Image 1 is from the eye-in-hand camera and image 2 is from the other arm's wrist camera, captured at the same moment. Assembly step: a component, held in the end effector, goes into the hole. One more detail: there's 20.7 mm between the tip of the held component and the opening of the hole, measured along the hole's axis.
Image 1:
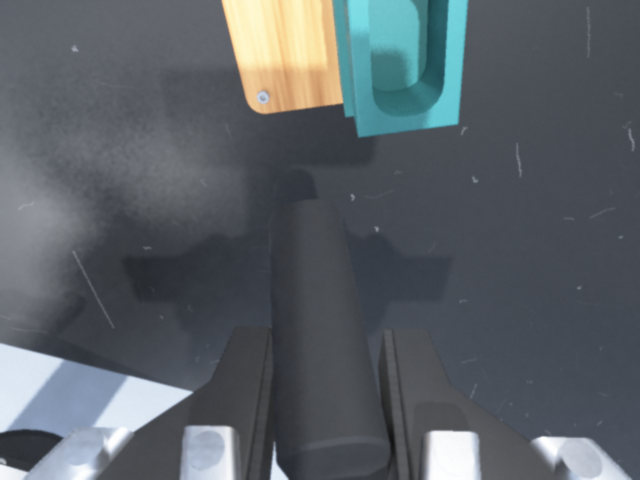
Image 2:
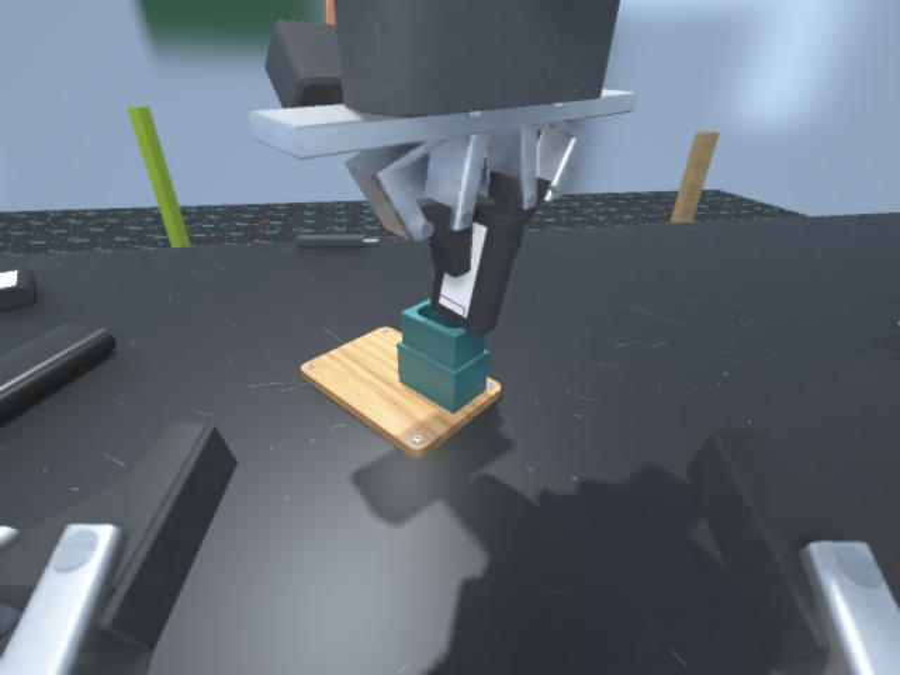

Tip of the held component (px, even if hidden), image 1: (311, 247)
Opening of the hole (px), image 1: (408, 48)
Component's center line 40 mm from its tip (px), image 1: (336, 448)
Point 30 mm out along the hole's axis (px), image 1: (447, 101)
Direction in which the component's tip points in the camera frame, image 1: [-0.11, -0.71, 0.69]
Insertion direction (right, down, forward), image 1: [-0.02, -0.62, 0.78]
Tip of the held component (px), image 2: (462, 316)
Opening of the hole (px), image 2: (443, 315)
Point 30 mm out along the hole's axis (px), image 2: (443, 256)
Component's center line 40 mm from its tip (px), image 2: (484, 213)
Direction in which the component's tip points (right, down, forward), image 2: [-0.17, 0.83, 0.54]
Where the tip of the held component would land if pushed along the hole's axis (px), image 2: (460, 360)
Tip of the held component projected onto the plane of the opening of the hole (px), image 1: (311, 195)
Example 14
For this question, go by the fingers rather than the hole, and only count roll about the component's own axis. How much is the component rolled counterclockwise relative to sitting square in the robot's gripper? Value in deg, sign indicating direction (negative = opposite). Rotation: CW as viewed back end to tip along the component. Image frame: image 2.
8
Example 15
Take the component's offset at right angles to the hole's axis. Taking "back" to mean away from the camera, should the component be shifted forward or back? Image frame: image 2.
back
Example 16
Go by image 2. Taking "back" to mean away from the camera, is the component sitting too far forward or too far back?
too far forward
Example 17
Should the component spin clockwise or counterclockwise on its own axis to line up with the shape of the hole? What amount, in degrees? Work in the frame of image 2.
Clockwise, 1 deg
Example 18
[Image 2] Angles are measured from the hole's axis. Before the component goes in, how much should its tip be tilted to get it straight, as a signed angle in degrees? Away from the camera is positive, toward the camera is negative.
-2°
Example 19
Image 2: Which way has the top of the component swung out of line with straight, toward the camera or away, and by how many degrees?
Toward the camera, 2°
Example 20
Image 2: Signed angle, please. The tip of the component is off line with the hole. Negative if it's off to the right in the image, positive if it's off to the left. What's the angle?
9°
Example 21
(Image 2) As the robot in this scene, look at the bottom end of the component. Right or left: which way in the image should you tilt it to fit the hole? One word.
right
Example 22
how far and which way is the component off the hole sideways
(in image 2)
8.2 mm right
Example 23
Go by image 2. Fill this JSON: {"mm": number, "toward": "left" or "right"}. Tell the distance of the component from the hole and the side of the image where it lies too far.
{"mm": 8.2, "toward": "right"}
